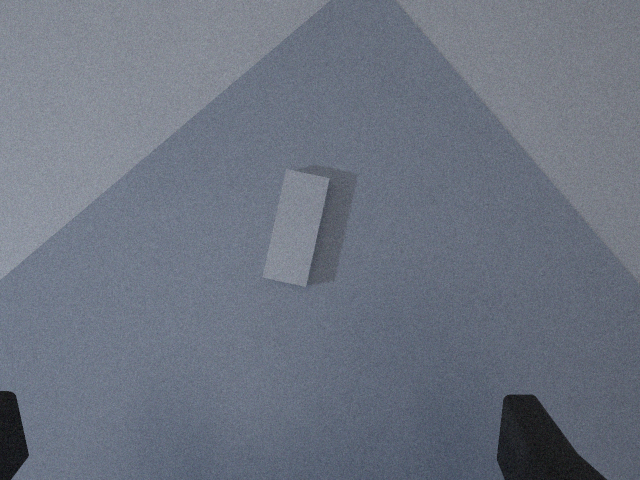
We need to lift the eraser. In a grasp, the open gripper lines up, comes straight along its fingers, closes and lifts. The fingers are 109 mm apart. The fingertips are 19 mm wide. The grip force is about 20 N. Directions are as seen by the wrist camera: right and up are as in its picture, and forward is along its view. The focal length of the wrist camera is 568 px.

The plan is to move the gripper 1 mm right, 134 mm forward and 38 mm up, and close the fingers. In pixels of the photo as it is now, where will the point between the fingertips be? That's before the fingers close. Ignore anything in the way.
(292, 250)

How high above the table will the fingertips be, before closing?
14 mm

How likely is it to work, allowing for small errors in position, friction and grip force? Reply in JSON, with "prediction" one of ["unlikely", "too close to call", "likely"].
{"prediction": "too close to call"}

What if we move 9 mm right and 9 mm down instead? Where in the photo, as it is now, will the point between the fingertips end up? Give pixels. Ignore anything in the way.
(298, 468)

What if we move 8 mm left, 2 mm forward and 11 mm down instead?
(223, 472)

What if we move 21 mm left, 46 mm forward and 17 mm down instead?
(206, 432)

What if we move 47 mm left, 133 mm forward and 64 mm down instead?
(188, 470)
